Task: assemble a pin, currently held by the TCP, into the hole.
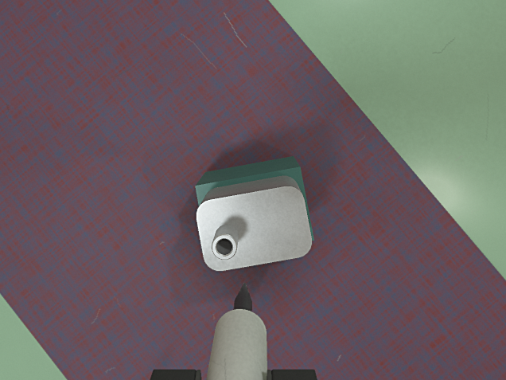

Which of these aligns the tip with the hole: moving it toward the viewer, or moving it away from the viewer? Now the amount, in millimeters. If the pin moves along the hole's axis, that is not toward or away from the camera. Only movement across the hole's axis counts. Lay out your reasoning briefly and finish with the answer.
Tip at (244, 283), hole at (224, 247)
Gap along the axis ≈ 24.8 mm
Pushed straight in, it lands at (247, 246)
Its miss has a component of 4.2 px toward the viewer
Scale that way ≈ 2.45 px/mm
Offset = 4.2 / 2.45 = 1.7 mm
=> 1.7 mm away
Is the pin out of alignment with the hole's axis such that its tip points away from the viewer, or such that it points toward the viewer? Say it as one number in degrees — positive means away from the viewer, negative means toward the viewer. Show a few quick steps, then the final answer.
Tip at (244, 283)
20 mm back along its center line: (240, 337)
If it were straight, that would be at (241, 331)
The difference has a component of 6.8 px away from the viewer
At about 3.9 px/mm, that's 6.8 / 3.9 = 1.7 mm
Its back end leans asin(1.7 / 20) = 5° that way, so its tip points toward the viewer
=> -5
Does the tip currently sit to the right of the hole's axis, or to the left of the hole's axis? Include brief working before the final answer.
Tip at (244, 283), hole at (224, 247)
Gap along the axis ≈ 24.8 mm
Pushed straight in, it lands at (247, 246)
Its miss has a component of 22.7 px to the right
Scale that way ≈ 2.44 px/mm
Offset = 22.7 / 2.44 = 9.3 mm
=> right
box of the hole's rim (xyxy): [216, 239, 232, 255]
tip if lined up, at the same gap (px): (215, 284)
